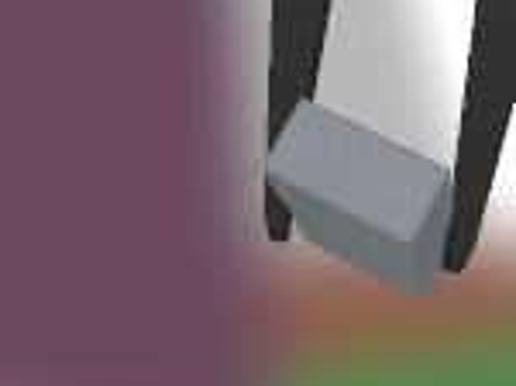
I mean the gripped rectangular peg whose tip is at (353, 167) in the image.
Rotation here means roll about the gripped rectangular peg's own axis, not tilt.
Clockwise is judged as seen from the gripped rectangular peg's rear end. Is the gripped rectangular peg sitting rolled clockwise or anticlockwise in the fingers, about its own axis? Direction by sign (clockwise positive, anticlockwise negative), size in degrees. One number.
-19
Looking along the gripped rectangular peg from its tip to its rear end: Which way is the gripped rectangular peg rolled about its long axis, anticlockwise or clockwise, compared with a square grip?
clockwise
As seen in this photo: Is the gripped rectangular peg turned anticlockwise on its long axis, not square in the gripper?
no
